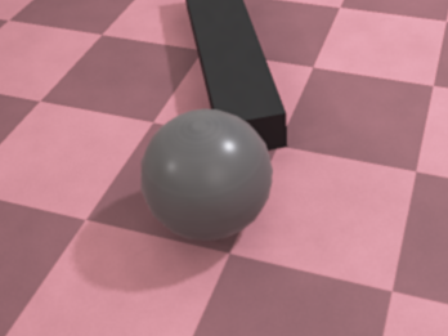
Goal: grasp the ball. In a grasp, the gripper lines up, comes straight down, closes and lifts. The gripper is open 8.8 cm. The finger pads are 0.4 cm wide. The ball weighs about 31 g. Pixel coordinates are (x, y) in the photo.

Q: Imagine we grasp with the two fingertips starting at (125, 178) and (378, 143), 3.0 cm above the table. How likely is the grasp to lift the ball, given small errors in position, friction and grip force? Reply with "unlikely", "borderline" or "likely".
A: borderline
